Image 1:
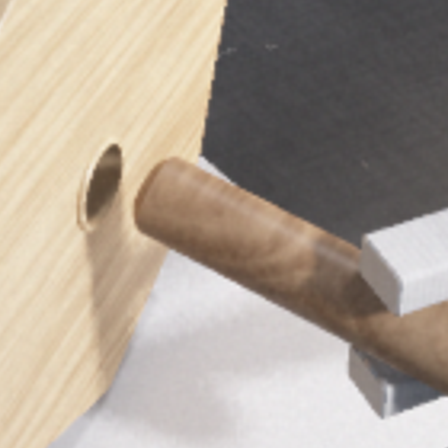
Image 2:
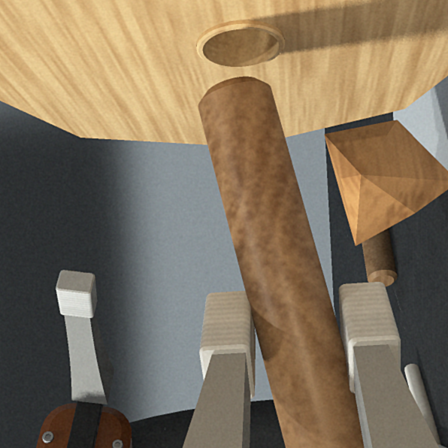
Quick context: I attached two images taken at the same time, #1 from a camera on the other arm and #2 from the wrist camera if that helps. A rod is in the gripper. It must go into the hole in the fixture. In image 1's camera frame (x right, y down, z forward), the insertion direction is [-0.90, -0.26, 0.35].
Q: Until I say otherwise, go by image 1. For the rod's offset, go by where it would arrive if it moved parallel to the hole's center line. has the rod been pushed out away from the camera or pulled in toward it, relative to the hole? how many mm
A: pulled in toward the camera, 1.5 mm
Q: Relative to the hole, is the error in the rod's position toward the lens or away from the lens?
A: Toward the lens
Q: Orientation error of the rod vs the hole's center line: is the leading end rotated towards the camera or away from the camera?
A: towards
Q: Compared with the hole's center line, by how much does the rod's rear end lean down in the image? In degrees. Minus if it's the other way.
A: 11
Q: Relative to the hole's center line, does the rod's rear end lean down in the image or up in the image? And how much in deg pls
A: down, 11 deg
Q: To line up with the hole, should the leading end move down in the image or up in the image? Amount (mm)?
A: down, 1.6 mm
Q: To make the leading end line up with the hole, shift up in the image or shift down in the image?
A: down
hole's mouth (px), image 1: (104,185)
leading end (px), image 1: (148,188)
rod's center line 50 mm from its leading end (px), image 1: (407,323)
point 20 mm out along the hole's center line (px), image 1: (207,215)
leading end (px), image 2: (232,89)
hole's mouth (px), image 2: (240,48)
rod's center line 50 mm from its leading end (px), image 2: (298,336)
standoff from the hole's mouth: 8.6 mm
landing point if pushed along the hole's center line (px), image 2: (229,49)
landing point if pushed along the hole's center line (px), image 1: (104,175)
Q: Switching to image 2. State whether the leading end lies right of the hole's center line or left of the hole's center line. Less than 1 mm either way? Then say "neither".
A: left
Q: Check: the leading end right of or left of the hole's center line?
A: left
